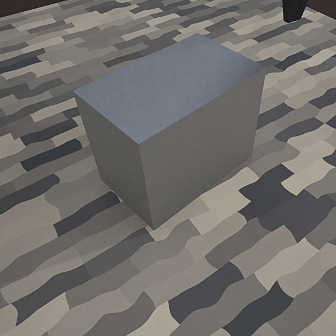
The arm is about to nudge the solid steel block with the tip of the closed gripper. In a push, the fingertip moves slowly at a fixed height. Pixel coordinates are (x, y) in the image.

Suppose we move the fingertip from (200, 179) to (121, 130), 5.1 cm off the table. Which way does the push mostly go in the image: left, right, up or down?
left

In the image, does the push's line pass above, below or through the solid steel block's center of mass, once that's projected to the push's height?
Below it

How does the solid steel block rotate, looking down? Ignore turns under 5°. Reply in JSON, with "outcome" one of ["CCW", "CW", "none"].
{"outcome": "CW"}
